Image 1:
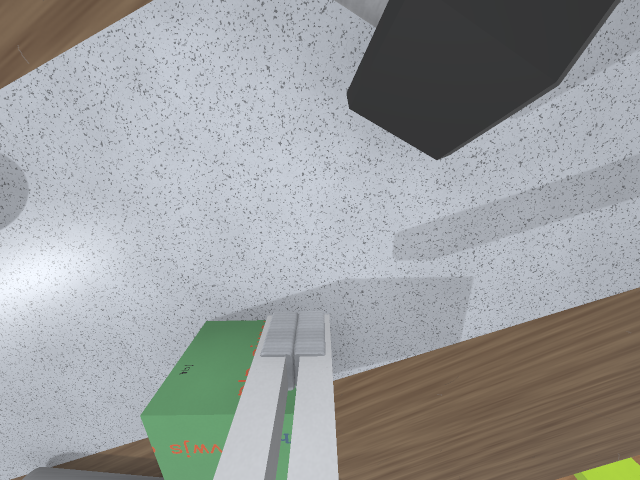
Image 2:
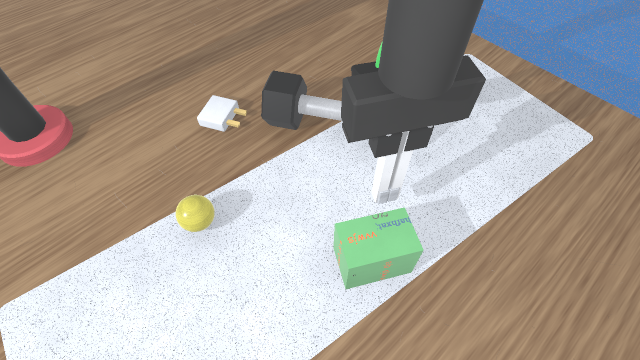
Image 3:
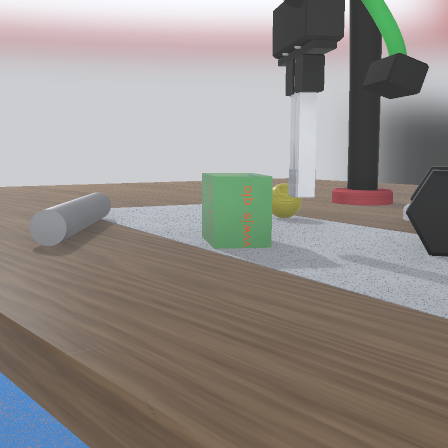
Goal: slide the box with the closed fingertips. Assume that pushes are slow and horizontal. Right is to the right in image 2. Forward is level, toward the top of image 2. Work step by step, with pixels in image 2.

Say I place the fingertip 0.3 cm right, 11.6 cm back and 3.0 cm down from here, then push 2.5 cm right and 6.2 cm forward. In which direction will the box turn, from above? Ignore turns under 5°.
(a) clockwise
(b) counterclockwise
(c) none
Center of mass: (374, 249)
Path: (395, 318) to (412, 255)
Looking along the push, its line passes 3.8 cm right of the center of mass.
Pushing on the right turns it counterclockwise.
Answer: b
